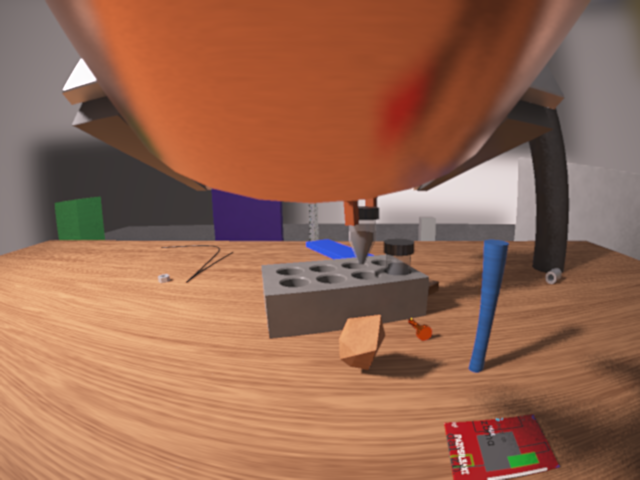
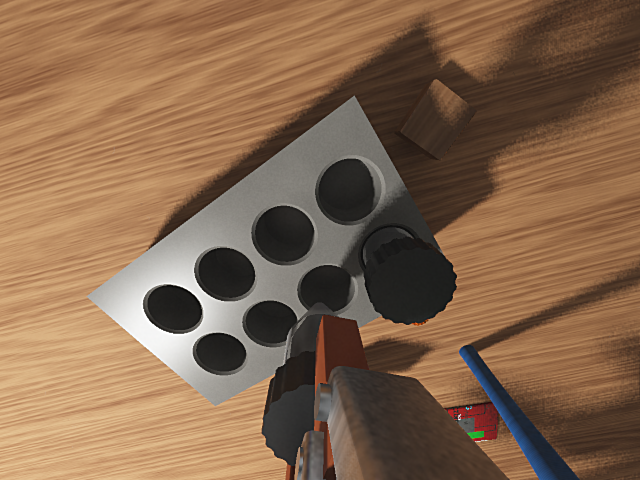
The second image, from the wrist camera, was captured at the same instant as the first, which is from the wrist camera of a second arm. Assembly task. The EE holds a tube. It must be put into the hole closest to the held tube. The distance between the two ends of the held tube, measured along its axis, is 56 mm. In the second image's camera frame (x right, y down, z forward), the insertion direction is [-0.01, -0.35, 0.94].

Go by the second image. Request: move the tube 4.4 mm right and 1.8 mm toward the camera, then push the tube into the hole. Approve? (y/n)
No. Swing the tube's rear end 2° away from the camera, pivoting on its tip. Then make that move, and push it straight in.
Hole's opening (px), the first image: (366, 274)
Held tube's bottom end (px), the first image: (361, 263)
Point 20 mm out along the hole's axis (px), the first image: (366, 255)
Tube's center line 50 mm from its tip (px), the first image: (362, 213)
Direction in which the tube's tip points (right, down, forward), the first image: [-0.01, 0.99, 0.17]
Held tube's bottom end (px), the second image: (319, 308)
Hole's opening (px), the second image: (327, 291)
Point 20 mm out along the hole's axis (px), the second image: (329, 315)
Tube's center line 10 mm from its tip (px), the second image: (319, 321)
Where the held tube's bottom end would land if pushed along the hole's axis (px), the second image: (319, 294)
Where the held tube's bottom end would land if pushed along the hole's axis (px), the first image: (361, 274)
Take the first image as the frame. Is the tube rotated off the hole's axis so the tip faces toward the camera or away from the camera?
Toward
